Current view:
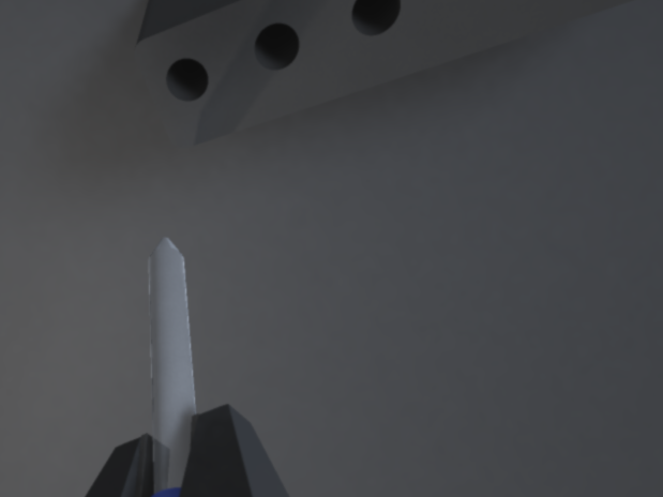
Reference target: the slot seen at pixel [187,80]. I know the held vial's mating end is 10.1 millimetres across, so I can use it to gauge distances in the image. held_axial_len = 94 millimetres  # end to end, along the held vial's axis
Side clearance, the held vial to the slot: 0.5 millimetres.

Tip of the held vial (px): (165, 240)
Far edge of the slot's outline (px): (184, 100)
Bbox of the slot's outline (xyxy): [166, 58, 208, 101]
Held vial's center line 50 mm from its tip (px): (171, 372)
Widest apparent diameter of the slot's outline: 43 px
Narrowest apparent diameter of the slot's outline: 42 px
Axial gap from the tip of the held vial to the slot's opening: 17.5 mm
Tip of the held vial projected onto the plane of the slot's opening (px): (170, 205)
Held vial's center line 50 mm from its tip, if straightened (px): (146, 370)
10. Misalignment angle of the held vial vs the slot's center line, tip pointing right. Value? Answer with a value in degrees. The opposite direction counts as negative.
-7
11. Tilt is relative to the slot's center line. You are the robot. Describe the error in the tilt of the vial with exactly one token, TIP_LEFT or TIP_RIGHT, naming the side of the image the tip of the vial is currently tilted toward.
TIP_LEFT
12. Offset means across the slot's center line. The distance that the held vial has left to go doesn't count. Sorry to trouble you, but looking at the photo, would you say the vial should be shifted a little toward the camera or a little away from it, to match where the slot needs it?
toward
